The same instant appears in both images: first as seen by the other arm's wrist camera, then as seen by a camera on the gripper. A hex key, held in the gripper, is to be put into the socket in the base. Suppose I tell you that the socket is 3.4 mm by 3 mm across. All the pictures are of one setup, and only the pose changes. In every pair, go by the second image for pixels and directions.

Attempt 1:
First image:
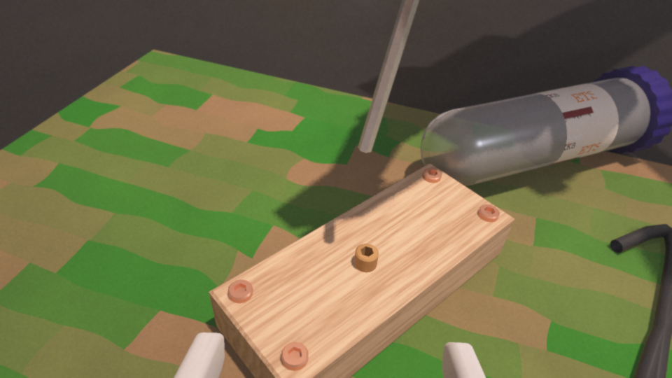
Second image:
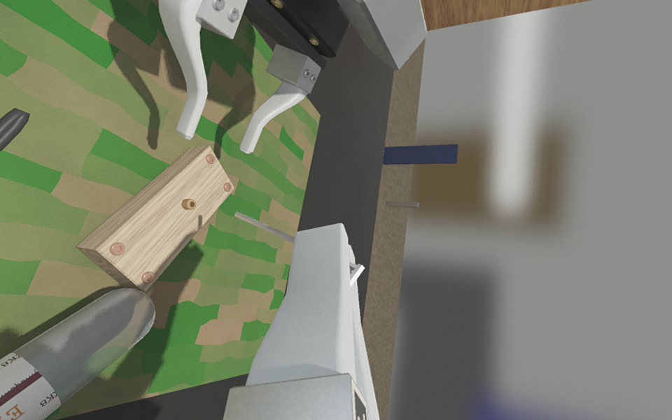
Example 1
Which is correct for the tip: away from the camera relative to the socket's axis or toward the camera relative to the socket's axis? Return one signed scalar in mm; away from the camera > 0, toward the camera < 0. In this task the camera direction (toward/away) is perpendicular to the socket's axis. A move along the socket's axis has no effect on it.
+3.2
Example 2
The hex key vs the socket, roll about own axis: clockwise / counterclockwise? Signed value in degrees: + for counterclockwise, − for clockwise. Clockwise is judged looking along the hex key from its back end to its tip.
+1
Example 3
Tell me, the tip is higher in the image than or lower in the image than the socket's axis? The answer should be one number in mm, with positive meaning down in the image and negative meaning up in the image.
+3.8
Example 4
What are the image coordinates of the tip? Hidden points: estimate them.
[236, 214]
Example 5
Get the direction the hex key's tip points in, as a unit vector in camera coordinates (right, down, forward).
[-0.78, -0.26, 0.57]

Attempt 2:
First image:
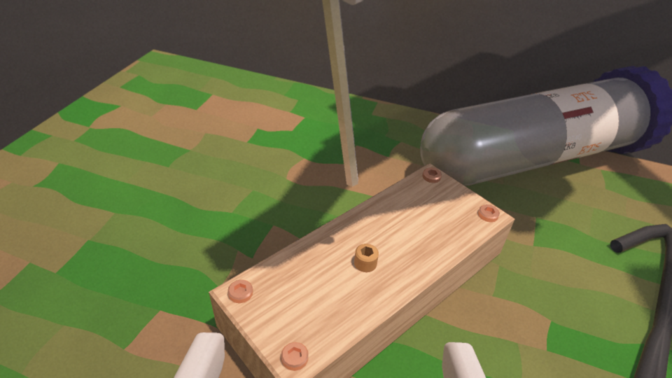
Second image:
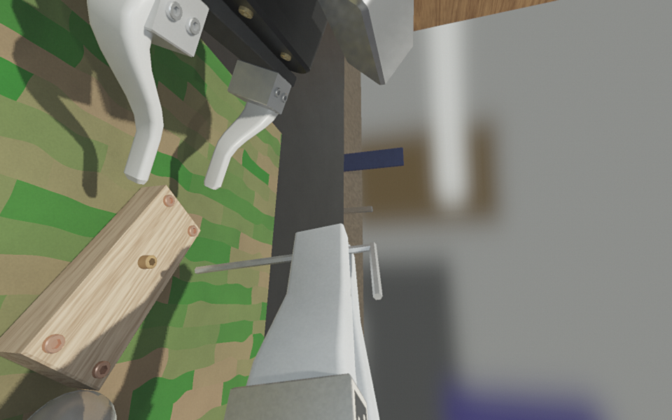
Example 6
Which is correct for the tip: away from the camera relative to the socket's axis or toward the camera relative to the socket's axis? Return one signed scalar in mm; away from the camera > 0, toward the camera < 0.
+5.6
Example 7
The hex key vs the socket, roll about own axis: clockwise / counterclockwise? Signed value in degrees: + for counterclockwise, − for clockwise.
-12
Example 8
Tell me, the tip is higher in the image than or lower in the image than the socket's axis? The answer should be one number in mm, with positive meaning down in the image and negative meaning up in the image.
+4.0
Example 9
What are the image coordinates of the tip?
[196, 270]
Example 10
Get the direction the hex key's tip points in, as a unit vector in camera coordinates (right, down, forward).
[-0.98, 0.15, 0.13]

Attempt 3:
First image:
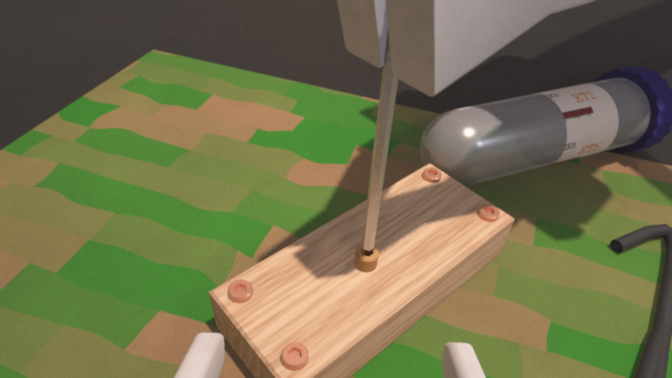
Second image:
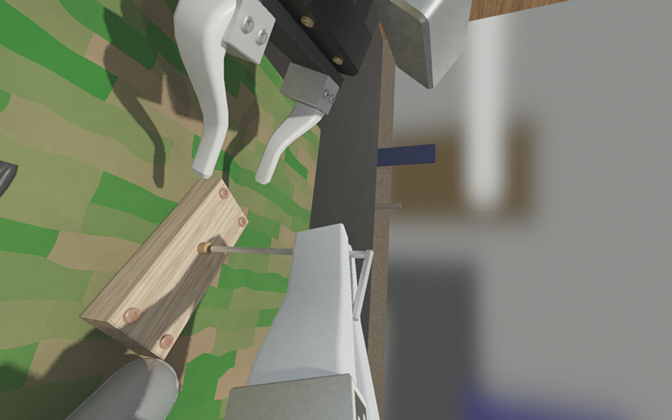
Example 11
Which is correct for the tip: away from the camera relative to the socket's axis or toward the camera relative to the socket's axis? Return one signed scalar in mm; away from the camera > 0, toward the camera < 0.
0.0
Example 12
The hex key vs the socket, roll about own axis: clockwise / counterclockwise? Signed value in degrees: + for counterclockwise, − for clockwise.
0
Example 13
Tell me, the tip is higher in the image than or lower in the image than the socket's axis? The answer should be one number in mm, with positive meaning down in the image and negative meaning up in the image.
0.0
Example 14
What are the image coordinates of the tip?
[212, 248]
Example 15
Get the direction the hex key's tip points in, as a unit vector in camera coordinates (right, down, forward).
[-0.93, 0.01, 0.36]

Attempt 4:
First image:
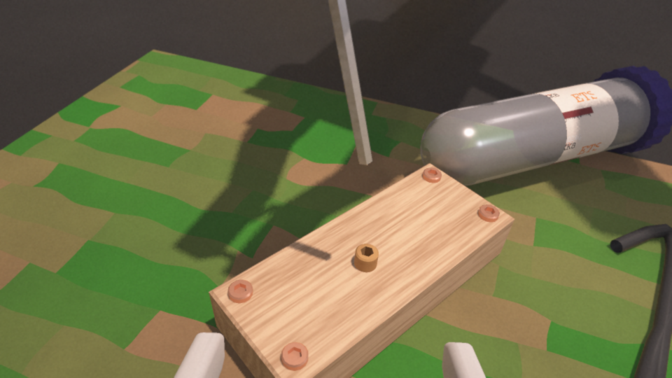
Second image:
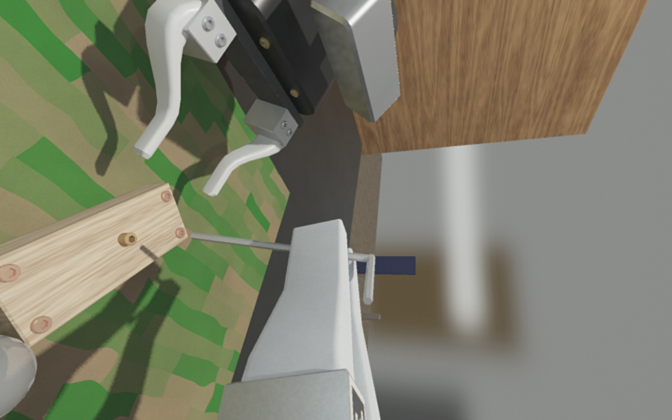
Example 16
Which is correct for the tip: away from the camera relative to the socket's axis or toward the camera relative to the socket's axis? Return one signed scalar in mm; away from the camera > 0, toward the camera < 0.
+3.3
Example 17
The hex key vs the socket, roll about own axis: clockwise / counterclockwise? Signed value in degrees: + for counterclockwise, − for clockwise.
-2
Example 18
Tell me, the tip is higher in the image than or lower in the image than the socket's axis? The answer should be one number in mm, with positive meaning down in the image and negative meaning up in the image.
-0.9
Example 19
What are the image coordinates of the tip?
[192, 235]
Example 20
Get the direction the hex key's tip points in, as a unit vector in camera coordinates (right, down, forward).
[-0.99, -0.11, 0.11]

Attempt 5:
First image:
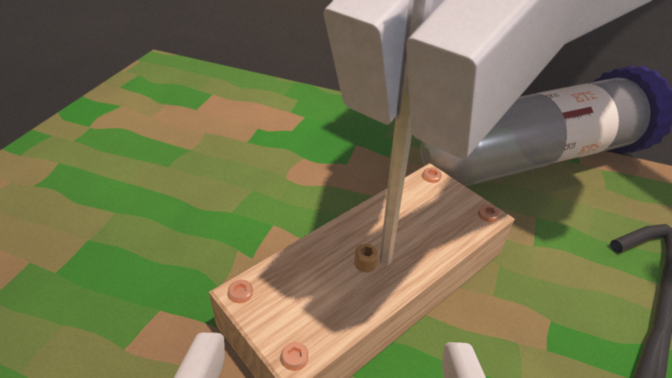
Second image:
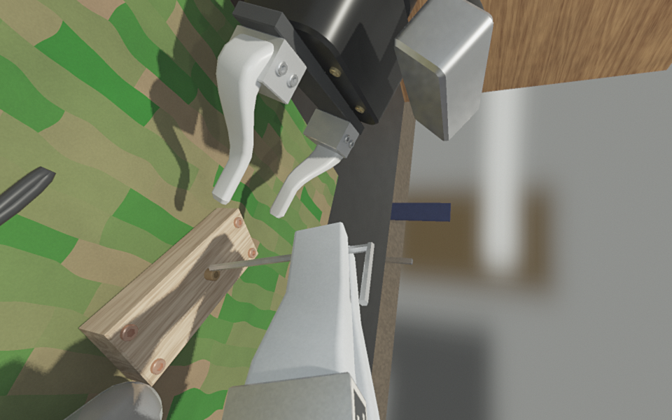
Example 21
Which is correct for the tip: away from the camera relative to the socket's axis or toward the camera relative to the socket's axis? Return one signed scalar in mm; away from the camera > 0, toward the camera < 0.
-4.7
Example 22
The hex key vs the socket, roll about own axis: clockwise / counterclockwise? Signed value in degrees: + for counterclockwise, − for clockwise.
+2
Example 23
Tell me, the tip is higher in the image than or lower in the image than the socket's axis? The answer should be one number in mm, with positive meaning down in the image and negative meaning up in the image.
-2.7
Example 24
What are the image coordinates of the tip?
[210, 268]
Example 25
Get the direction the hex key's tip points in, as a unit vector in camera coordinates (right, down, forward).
[-0.94, 0.16, 0.31]

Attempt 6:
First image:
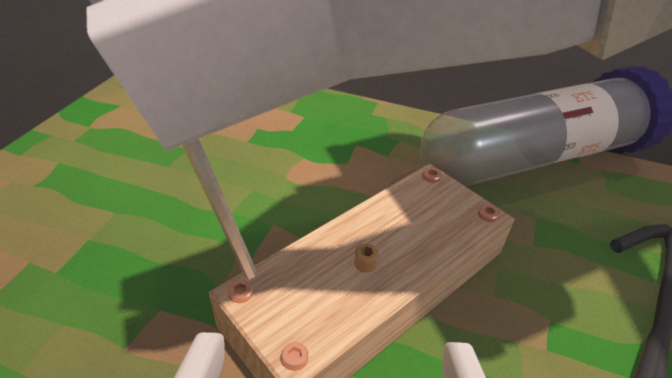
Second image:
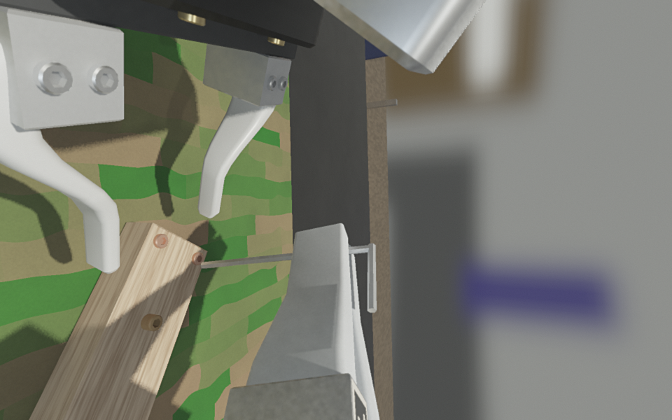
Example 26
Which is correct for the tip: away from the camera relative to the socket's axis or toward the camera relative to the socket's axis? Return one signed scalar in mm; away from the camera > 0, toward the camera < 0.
+15.5
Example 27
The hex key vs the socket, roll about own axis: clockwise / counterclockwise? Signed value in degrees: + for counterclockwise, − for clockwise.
-19
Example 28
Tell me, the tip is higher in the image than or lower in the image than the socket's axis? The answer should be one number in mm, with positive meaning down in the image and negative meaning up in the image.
-24.2
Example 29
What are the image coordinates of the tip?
[202, 265]
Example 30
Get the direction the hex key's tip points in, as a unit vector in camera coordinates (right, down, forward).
[-0.97, 0.13, 0.22]
